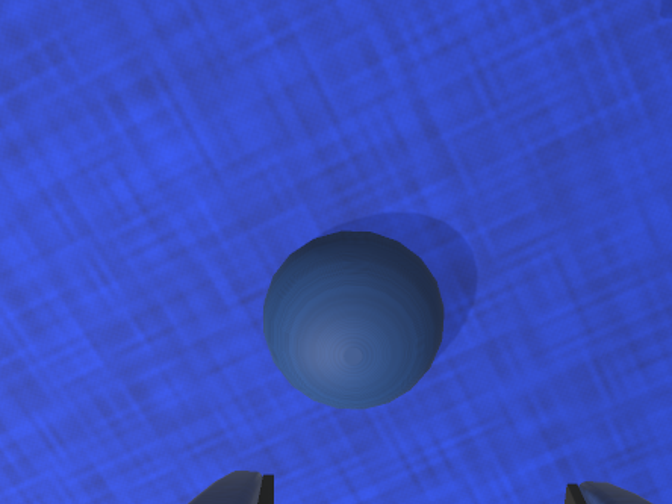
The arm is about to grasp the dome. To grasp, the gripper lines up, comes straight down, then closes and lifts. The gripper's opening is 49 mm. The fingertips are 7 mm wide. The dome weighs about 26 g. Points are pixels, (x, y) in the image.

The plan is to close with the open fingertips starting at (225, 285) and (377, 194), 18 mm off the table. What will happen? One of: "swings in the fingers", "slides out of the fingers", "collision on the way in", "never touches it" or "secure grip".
never touches it
